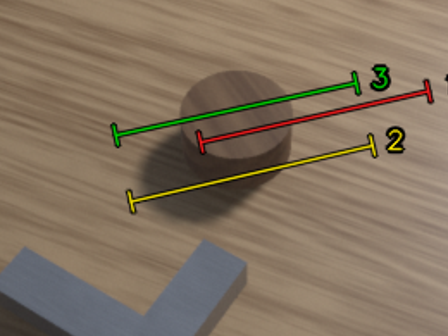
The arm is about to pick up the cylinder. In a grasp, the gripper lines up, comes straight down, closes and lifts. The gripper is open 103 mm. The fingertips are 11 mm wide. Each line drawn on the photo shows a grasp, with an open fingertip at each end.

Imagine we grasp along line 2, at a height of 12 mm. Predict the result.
A finger catches its edge, and pushes it aside.
